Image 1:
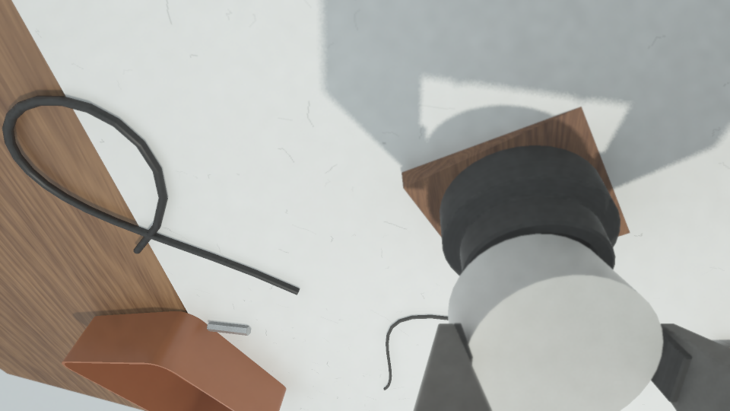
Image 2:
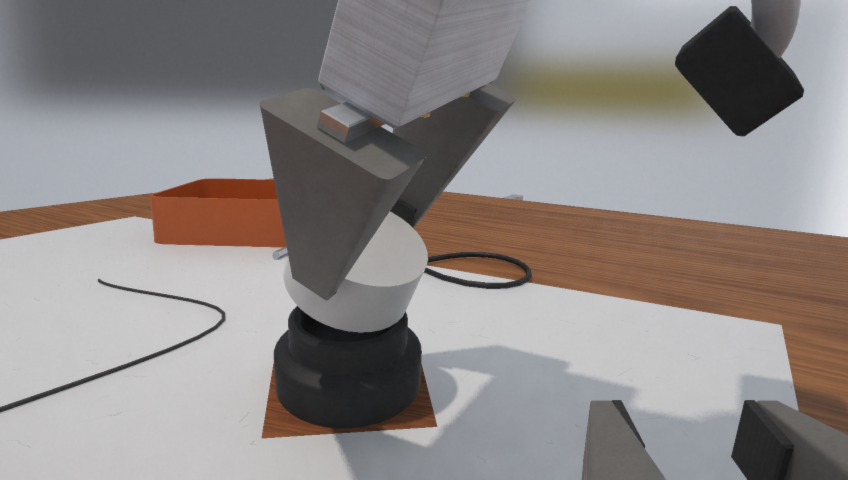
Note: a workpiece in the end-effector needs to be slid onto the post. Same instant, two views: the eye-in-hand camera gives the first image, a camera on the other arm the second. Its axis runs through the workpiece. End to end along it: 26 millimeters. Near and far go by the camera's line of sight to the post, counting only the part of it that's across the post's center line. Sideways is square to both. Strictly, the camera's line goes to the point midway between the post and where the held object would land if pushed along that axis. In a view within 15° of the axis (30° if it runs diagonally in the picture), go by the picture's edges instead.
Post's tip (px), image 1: (536,274)
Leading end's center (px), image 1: (529,307)
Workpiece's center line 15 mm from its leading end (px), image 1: (546,335)
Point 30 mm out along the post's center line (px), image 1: (558,350)
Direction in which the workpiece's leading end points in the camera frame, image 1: [0.00, -0.35, 0.94]
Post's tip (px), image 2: (348,315)
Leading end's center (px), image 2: (347,284)
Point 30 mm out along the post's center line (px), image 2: (348,253)
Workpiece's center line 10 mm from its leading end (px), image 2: (353,267)
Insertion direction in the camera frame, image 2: [-0.05, 0.93, 0.37]
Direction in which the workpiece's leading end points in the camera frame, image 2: [-0.33, 0.76, 0.55]
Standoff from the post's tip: 12.5 mm
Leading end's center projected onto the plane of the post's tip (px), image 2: (347,309)
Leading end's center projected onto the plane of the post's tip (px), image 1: (521,279)

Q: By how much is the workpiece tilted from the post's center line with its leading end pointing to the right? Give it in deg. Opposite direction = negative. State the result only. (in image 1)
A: -12

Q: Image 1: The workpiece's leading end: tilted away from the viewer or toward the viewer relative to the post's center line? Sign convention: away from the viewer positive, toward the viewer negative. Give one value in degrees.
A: 18

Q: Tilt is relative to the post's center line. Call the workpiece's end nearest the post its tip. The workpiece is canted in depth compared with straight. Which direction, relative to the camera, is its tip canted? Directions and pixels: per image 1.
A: Away from the camera

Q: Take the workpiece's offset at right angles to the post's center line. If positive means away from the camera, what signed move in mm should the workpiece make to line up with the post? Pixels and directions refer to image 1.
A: -1.3 mm

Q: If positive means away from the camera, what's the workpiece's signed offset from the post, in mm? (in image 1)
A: +1.3 mm

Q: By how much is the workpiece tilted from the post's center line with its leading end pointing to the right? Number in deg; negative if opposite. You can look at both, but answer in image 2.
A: -15

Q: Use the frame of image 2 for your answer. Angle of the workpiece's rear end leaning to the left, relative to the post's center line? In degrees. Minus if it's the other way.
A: -15
